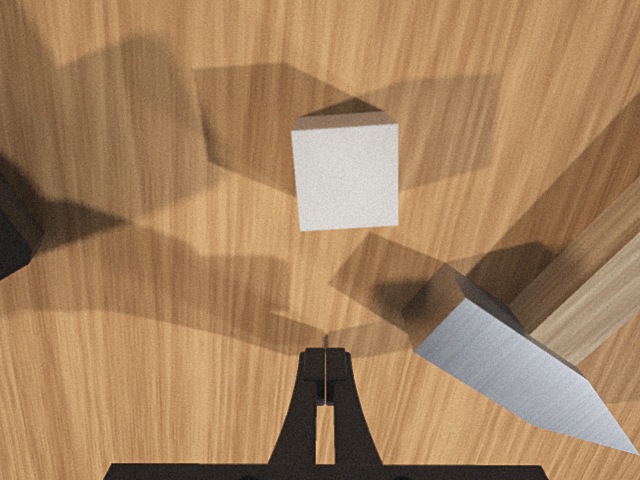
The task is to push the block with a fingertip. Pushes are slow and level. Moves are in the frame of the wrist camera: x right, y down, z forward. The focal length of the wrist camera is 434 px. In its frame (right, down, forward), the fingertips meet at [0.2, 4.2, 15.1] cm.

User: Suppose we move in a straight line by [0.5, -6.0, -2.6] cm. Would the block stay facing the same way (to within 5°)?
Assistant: Yes

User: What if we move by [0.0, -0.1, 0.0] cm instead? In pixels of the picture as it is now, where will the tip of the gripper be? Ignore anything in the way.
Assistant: [325, 355]

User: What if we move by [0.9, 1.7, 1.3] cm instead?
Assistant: [349, 395]
